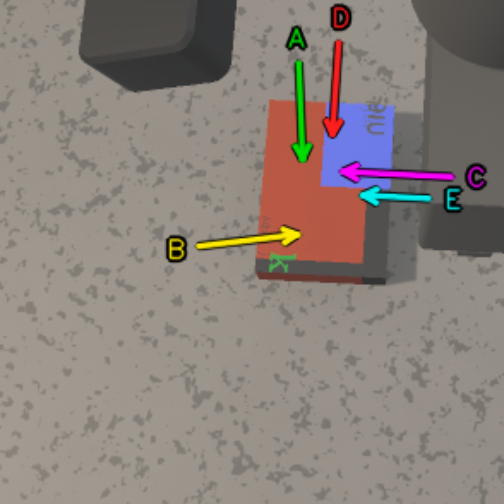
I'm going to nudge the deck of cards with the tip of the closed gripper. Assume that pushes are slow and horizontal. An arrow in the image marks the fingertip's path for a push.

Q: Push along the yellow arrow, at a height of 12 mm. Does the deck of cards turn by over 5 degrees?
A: Yes.
